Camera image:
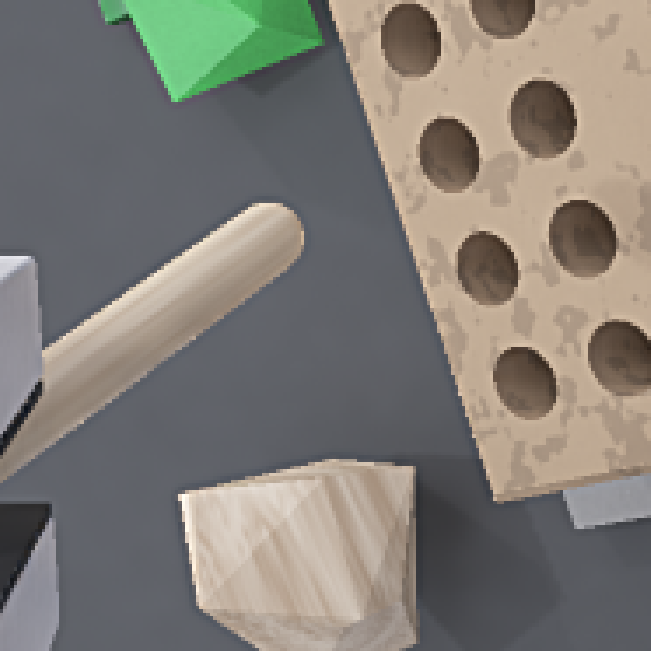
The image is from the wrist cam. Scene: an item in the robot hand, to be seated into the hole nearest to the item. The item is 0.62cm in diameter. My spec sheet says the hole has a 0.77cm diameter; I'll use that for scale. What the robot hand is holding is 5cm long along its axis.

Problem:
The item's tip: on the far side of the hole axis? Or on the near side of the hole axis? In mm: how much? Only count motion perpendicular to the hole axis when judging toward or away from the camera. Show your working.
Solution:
Tip at [290, 221], hole at [449, 154]
Gap along the axis ≈ 24.7 mm
Pushed straight in, it lands at [456, 175]
Its miss has a component of 2.0 px to the near side
Scale that way ≈ 7.94 px/mm
Offset = 2.0 / 7.94 = 0.3 mm
Final answer: Near side, 0.3 mm
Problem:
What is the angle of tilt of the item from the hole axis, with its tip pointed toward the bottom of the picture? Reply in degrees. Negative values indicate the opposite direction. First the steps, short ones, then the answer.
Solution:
Tip at [290, 221]
20 mm back along its center line: [133, 335]
If it were straight, that would be at [121, 269]
The difference has a component of 67.5 px toward the bottom of the picture
At about 12.59 px/mm, that's 67.5 / 12.59 = 5.4 mm
Its rear end leans asin(5.4 / 20) = 16° that way, so its tip points toward the top of the picture
Final answer: -16
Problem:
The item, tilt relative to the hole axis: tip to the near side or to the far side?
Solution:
Near side
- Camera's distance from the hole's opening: 16.4 cm
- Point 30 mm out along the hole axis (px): [240, 209]
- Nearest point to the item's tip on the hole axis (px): [282, 198]
